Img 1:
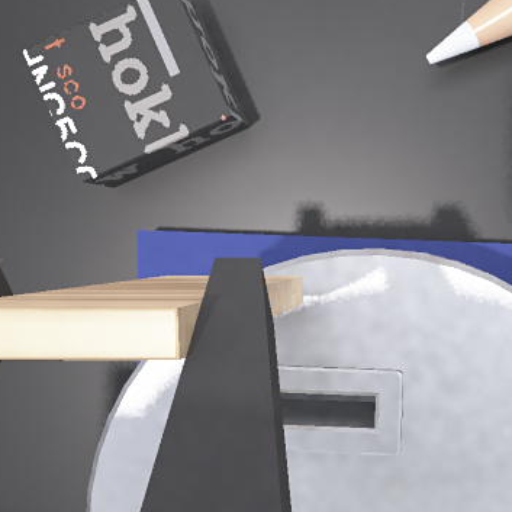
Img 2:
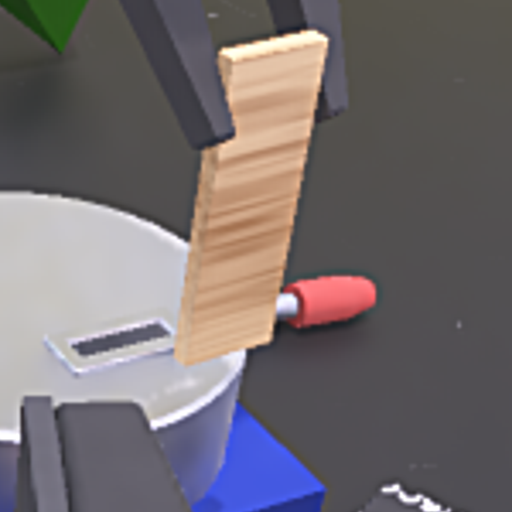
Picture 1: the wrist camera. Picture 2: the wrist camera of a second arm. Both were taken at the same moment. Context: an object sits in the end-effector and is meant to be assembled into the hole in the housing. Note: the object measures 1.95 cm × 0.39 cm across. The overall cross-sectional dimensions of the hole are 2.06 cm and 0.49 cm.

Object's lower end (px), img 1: [234, 289]
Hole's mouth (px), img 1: [306, 410]
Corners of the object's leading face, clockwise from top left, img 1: [165, 275], [302, 275], [303, 303], [166, 303]
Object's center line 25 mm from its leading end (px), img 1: [184, 301]
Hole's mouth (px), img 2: [122, 336]
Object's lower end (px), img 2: [221, 349]
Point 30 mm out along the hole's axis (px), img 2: [142, 202]
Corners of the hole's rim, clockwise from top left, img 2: [70, 341], [159, 319], [173, 332], [83, 355]
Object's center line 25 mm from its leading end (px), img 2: [241, 234]
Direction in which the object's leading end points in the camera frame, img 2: [-0.02, 0.80, 0.60]
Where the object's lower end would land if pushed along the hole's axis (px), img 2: [216, 376]
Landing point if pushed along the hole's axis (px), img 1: [244, 288]
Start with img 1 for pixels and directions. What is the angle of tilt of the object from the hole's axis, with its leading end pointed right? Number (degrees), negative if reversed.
-1
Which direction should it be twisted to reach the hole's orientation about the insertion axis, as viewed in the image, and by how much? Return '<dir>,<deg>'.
clockwise,2
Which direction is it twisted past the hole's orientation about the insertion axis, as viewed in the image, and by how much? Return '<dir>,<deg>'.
counterclockwise,2
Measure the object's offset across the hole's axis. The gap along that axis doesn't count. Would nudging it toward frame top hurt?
Yes
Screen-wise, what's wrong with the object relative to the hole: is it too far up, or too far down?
It's too far up on the screen.
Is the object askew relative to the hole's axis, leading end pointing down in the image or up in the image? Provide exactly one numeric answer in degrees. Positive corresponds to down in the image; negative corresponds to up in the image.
-1
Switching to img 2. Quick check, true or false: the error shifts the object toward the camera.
True
